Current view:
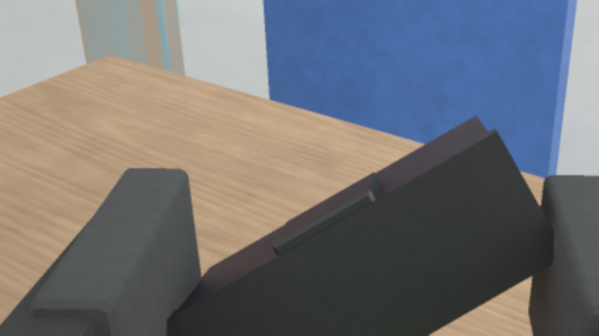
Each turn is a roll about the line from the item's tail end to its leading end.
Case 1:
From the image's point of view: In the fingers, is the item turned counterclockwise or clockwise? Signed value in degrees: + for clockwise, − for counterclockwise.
-31
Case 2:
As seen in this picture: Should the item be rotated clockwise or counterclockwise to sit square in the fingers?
Clockwise
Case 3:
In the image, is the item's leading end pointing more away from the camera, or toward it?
Away
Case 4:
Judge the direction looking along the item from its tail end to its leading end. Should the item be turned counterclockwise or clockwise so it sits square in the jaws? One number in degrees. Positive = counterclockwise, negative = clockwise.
-31
